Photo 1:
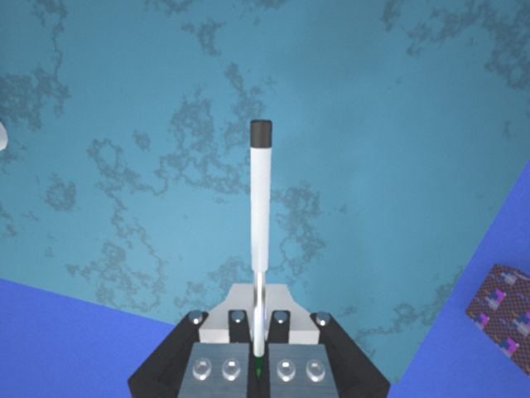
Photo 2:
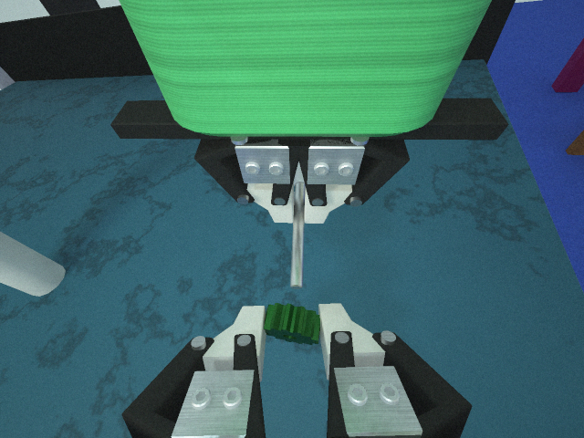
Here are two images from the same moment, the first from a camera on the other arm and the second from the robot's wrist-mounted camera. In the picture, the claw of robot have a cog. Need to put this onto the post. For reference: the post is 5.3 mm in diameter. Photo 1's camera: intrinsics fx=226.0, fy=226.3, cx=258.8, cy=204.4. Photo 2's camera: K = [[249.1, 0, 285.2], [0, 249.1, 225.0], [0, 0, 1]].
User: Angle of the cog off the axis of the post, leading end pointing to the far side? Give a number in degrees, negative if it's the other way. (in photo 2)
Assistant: 4
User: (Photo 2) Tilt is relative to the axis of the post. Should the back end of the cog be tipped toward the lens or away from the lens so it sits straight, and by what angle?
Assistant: Away from the lens, 4°
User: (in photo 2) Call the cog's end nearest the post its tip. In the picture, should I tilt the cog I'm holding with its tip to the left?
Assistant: Yes
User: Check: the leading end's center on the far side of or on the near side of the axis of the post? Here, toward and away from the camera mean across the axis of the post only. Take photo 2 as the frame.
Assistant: Far side
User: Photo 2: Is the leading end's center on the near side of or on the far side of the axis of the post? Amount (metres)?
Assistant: Far side, 0.006 m
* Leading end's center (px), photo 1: [257, 352]
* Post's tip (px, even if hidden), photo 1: [258, 352]
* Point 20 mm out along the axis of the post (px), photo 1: [258, 375]
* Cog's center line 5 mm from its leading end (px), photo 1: [256, 358]
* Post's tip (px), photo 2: [296, 287]
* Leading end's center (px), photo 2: [294, 312]
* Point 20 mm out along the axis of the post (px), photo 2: [294, 341]
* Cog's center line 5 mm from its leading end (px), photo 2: [291, 325]
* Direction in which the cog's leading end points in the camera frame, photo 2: [0.20, -0.81, 0.55]
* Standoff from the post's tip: 0.009 m
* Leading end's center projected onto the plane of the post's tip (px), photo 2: [294, 291]
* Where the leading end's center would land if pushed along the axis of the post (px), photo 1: [257, 341]
